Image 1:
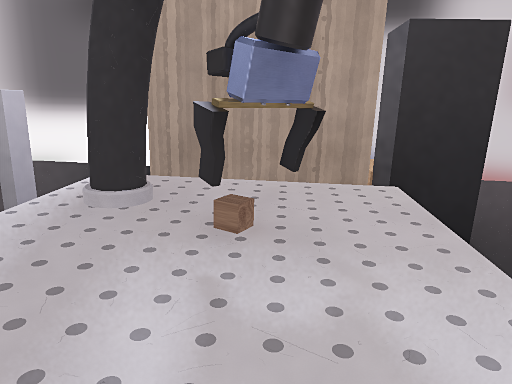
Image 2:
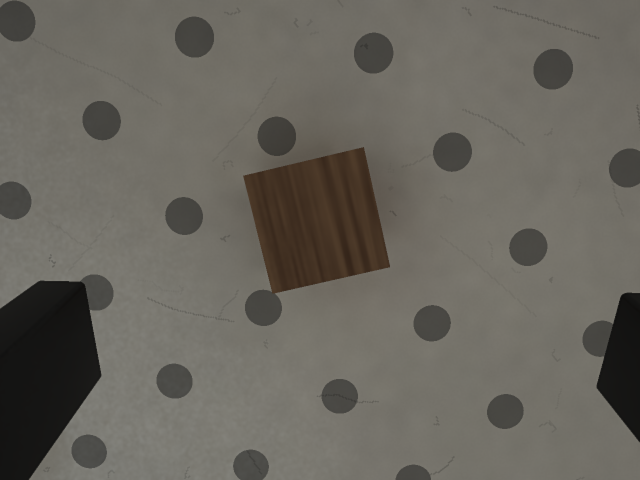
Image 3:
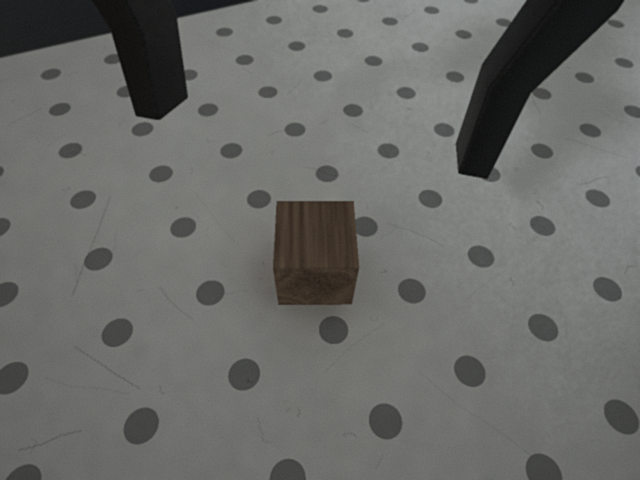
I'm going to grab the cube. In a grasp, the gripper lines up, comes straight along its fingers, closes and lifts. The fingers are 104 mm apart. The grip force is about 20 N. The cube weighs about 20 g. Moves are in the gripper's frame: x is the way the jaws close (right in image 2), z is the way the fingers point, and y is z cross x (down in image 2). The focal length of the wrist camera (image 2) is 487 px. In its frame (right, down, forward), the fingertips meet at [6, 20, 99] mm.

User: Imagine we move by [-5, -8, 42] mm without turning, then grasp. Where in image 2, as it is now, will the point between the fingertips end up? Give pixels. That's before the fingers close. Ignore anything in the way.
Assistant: [324, 227]

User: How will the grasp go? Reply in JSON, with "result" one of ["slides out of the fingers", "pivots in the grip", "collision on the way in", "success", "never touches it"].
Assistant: {"result": "success"}

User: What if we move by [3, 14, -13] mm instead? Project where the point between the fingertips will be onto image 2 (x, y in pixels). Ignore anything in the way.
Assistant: [366, 437]

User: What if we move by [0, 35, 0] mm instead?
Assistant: [343, 468]
